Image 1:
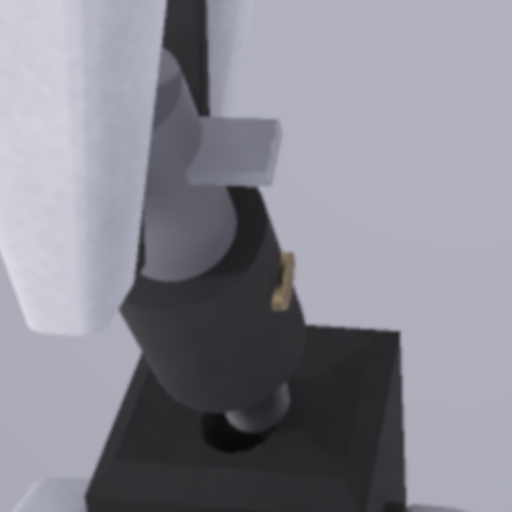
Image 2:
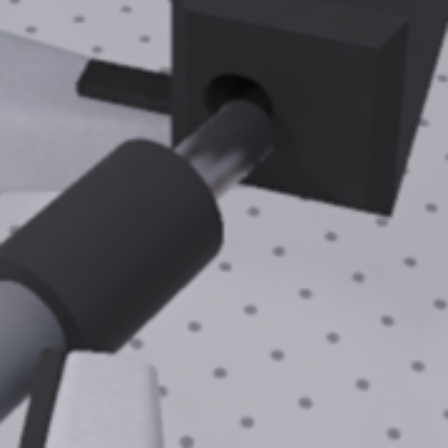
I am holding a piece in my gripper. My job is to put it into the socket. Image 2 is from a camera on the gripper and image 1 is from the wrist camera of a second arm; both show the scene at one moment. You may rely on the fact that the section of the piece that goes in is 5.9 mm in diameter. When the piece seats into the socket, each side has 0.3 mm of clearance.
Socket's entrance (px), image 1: (237, 422)
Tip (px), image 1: (257, 401)
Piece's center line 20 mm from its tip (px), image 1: (209, 297)
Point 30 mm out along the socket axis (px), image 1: (204, 153)
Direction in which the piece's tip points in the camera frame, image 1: [0.07, 0.63, 0.77]
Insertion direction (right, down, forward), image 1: [0.00, 0.86, 0.52]
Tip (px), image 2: (250, 126)
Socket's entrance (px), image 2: (238, 102)
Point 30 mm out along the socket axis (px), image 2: (130, 351)
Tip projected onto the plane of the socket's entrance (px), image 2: (254, 118)
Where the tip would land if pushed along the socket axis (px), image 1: (258, 410)

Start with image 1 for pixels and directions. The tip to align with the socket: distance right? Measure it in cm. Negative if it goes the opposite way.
-0.19

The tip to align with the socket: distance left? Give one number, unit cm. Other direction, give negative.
0.19

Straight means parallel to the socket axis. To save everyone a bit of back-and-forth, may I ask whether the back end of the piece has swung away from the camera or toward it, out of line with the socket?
Toward

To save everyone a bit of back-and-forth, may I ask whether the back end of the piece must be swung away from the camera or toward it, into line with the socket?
Away

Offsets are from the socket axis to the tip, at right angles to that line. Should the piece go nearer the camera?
Yes

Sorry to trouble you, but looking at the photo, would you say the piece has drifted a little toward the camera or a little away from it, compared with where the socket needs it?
away

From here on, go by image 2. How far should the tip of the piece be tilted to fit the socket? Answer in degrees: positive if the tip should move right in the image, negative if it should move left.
-19.7°

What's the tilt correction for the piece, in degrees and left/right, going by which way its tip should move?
19.7° left
